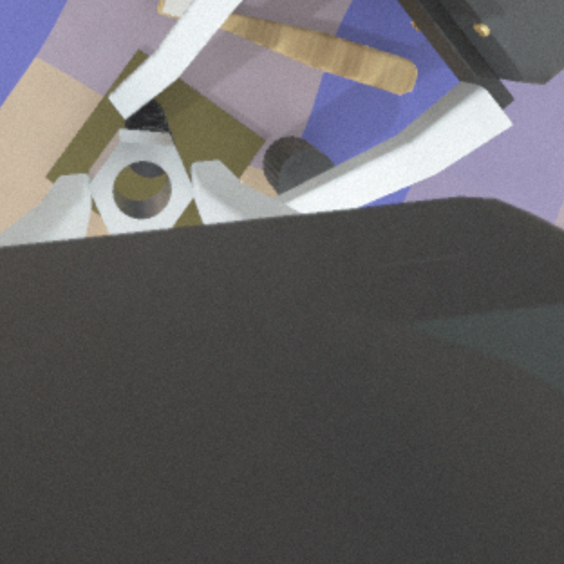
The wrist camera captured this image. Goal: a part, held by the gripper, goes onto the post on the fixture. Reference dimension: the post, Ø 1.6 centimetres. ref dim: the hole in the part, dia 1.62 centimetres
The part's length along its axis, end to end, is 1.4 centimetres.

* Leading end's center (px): [139, 173]
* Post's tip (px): [150, 152]
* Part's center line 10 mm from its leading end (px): [141, 185]
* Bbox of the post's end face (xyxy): [126, 128, 174, 176]
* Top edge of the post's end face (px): [150, 128]
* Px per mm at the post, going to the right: 3.3
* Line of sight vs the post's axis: 14°
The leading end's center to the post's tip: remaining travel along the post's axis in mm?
Can't tell exactly from nearly end-on: probably 0 to 13 mm. A look from the side would help.
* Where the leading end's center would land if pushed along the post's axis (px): [139, 170]
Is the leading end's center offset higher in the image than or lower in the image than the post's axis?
Lower
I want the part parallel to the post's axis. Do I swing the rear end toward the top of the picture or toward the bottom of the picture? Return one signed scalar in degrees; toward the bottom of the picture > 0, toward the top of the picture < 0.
-3
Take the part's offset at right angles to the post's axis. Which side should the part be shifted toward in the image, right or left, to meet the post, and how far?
Right, 3 mm
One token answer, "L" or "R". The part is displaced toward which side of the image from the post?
L
